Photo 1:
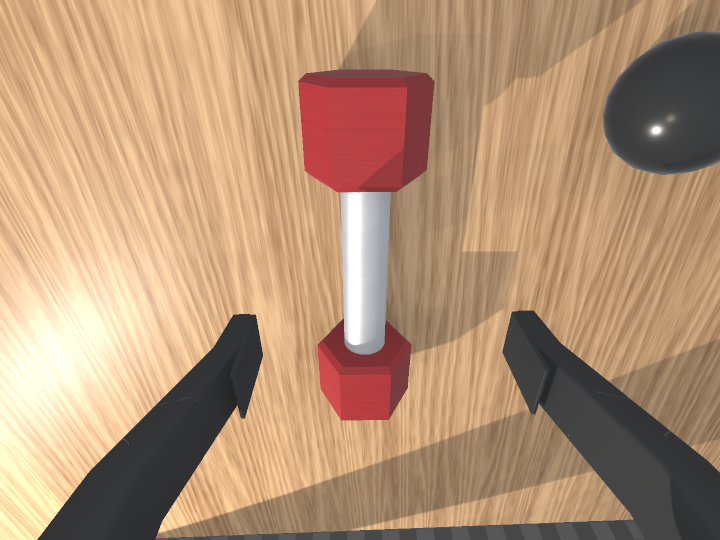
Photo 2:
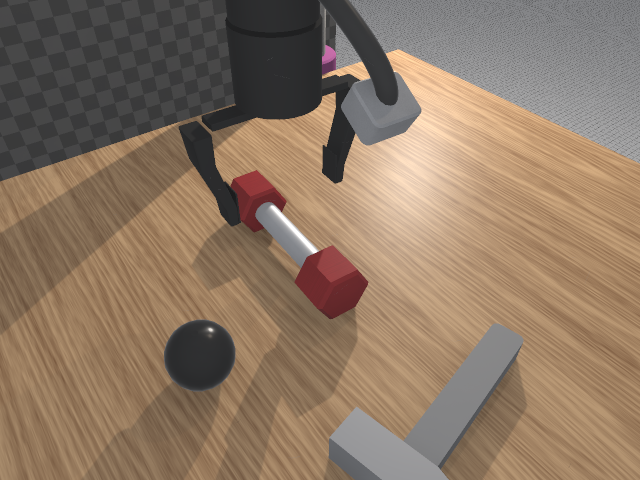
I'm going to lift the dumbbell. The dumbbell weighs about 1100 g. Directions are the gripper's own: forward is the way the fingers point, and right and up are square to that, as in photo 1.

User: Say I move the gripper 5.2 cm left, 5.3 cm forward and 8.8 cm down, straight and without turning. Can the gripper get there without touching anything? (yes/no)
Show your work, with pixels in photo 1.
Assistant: Path of the gripper's tip: (383, 333) to (293, 387)
Height above the table: 8.1 cm to 2.8 cm
After 8.7 cm, a finger hits the dumbbell at (396, 364).
Answer: no
